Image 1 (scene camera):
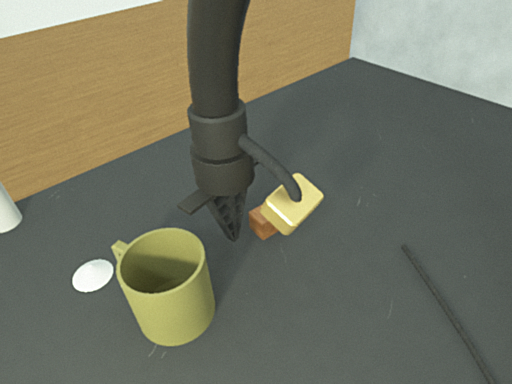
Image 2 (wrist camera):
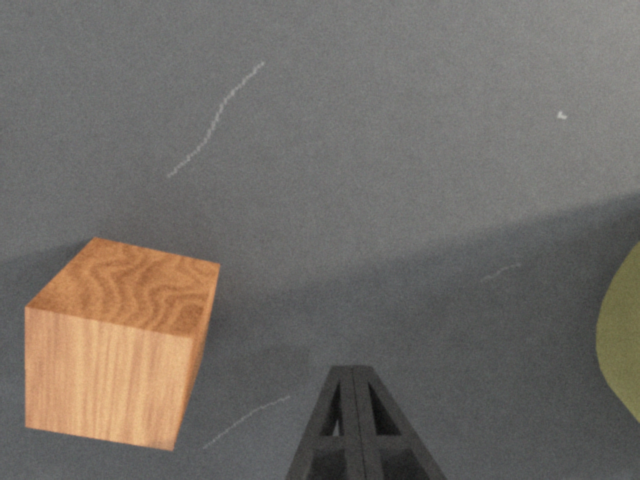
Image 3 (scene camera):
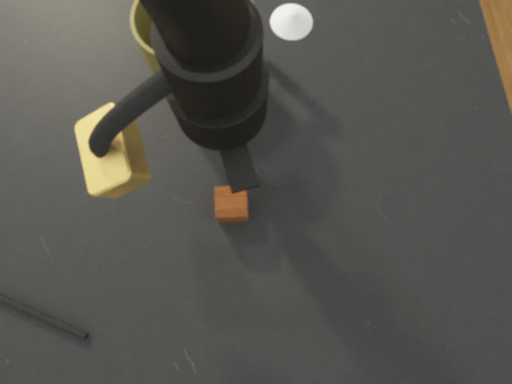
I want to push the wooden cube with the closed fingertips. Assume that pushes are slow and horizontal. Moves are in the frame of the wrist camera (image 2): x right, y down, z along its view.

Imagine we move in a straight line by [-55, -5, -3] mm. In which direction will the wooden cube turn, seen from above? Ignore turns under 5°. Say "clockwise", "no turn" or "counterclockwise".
clockwise
